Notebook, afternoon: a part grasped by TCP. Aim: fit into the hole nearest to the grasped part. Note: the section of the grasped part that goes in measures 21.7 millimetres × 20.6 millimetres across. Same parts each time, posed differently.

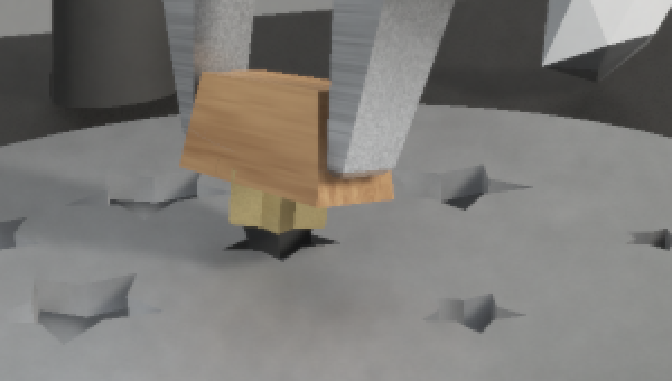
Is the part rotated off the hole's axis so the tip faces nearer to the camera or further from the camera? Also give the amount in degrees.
Nearer, 6°
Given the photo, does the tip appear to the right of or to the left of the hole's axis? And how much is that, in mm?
Left, 0.6 mm
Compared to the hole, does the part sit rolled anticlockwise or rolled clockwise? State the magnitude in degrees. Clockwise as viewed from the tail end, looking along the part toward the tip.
0°
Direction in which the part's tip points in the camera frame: [-0.02, 0.96, 0.28]

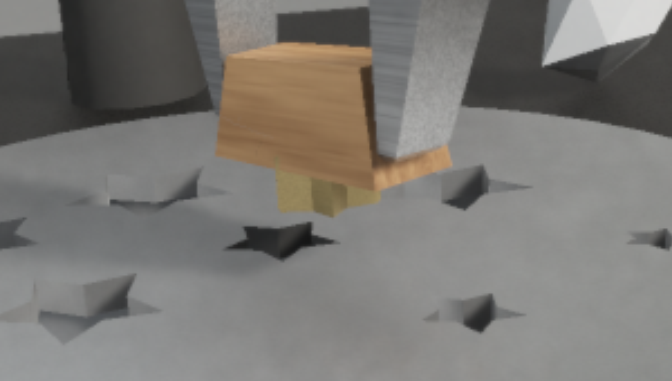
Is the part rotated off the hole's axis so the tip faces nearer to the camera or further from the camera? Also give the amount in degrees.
Nearer, 1°
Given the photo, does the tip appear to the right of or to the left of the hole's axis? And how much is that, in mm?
Right, 10.9 mm
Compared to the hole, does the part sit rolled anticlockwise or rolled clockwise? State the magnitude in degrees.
Anticlockwise, 2°
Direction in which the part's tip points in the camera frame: [0.13, 0.93, 0.34]

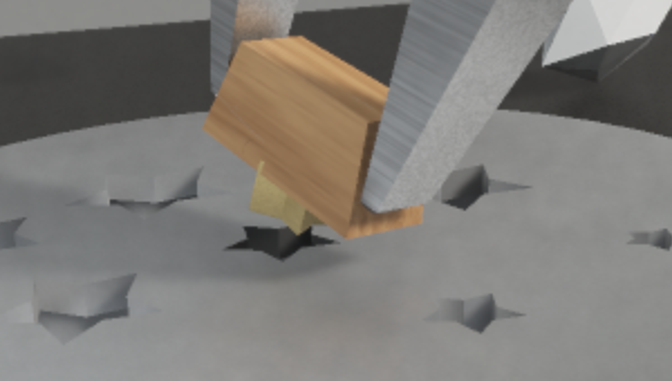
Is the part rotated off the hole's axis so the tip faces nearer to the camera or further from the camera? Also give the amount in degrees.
Further, 10°
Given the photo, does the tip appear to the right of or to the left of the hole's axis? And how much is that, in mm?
Right, 3.9 mm
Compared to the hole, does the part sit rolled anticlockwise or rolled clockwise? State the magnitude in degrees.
0°
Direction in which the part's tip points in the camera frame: [-0.12, 0.83, 0.54]

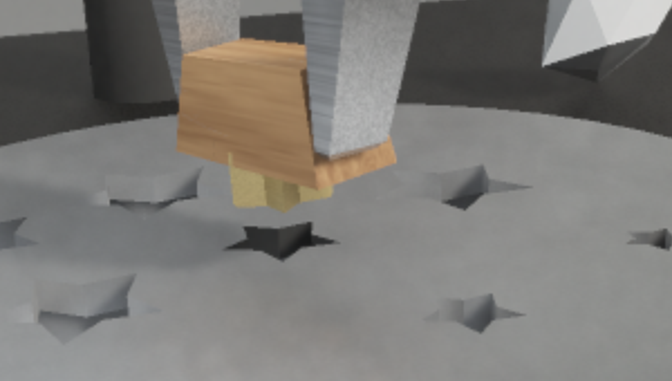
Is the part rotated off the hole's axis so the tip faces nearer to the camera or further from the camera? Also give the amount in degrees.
0°
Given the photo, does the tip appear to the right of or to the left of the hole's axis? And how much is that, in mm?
Right, 1.1 mm
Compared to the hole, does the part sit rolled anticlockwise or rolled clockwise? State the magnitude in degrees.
0°
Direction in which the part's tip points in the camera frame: [0.16, 0.92, 0.36]

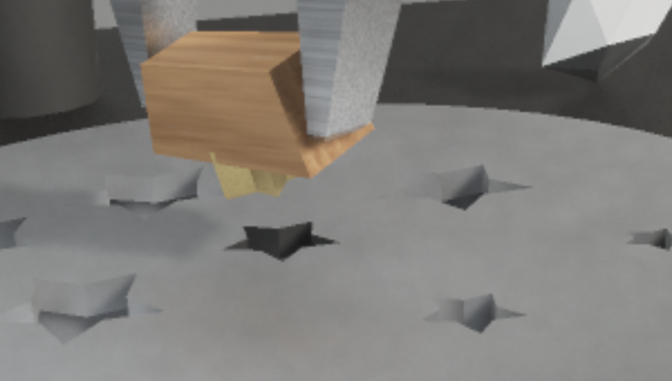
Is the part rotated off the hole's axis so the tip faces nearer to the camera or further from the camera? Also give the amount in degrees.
Further, 10°
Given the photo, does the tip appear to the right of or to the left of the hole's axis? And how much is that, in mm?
Left, 1.8 mm
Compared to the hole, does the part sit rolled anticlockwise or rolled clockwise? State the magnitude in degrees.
Anticlockwise, 7°
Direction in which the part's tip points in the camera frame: [0.36, 0.81, 0.46]
